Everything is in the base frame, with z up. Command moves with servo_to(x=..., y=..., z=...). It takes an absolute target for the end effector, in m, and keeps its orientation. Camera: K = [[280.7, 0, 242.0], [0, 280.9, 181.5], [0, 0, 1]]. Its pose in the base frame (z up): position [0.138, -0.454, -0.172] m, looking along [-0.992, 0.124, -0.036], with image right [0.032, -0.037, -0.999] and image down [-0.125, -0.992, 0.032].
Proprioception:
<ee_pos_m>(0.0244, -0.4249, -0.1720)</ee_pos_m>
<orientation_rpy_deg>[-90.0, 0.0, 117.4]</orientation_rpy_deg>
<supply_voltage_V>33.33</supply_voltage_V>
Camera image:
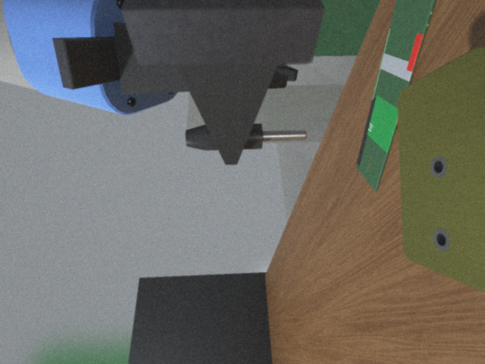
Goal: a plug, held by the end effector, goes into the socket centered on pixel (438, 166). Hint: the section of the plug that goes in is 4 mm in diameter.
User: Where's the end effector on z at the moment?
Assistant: -0.1720 m
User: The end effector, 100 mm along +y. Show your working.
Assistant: Now at (0.0244, -0.4249, -0.1720)
Move by (0.0000, 0.1000, 0.0000)
x: 0.0244 + 0.0000 = 0.0244
y: -0.4249 + 0.1000 = -0.3249
z: -0.1720 + 0.0000 = -0.1720
Final answer: servo_to(x=0.0244, y=-0.3249, z=-0.1720)
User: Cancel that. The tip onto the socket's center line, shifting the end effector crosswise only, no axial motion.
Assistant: servo_to(x=0.0387, y=-0.4417, z=-0.1720)
